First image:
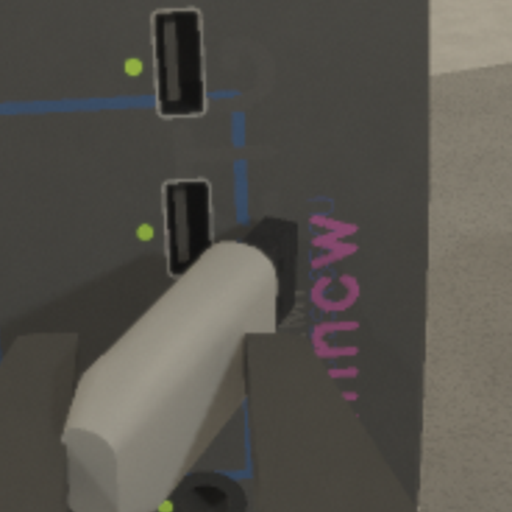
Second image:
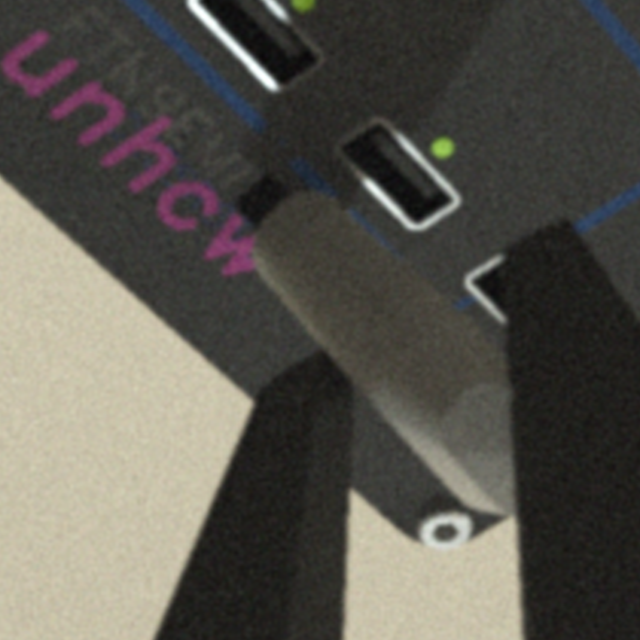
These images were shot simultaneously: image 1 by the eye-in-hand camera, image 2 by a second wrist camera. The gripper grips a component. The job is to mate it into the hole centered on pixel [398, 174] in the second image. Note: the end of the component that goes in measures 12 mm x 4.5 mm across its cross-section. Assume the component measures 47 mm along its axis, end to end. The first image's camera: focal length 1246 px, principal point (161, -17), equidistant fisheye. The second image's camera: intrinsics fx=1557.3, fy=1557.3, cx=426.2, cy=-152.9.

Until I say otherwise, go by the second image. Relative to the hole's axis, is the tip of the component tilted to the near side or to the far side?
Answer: Far side
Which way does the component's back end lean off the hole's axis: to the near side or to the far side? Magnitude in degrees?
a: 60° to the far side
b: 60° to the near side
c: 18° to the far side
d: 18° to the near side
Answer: d
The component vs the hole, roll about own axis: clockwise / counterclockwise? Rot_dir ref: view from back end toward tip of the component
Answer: Clockwise
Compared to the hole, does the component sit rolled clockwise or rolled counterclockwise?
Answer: Clockwise
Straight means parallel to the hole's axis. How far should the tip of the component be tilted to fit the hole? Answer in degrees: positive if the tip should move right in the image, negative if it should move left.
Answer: +21°
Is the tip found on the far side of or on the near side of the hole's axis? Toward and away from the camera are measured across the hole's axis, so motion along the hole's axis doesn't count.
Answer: Far side
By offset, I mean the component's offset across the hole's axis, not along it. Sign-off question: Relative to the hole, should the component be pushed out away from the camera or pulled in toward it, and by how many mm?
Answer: In toward the camera, 3.6 mm
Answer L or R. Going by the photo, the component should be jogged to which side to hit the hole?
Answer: R
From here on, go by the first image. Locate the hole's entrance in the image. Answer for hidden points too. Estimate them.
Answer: (188, 229)
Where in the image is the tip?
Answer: (280, 261)
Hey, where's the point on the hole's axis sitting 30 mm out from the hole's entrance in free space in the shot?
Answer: (192, 353)
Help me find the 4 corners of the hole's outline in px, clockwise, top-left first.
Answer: (164, 183), (207, 180), (212, 273), (170, 275)
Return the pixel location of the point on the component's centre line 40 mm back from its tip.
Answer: (123, 440)
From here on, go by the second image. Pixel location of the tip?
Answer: (285, 228)
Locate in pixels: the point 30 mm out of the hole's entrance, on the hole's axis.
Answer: (416, 404)
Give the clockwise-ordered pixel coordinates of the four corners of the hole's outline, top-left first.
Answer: (336, 147), (379, 119), (457, 201), (415, 228)
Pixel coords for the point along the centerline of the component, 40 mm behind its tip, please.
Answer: (463, 408)
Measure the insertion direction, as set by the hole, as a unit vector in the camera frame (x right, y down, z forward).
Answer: [-0.07, -0.43, 0.90]
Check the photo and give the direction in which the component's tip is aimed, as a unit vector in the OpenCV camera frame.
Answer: [-0.41, -0.11, 0.90]
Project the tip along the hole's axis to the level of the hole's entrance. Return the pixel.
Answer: (286, 209)
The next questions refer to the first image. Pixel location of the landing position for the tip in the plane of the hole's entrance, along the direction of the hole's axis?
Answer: (278, 250)
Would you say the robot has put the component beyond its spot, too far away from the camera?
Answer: Yes
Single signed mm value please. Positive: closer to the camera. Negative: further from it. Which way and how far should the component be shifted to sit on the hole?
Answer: 4.4
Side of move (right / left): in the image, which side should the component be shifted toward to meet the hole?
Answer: Left
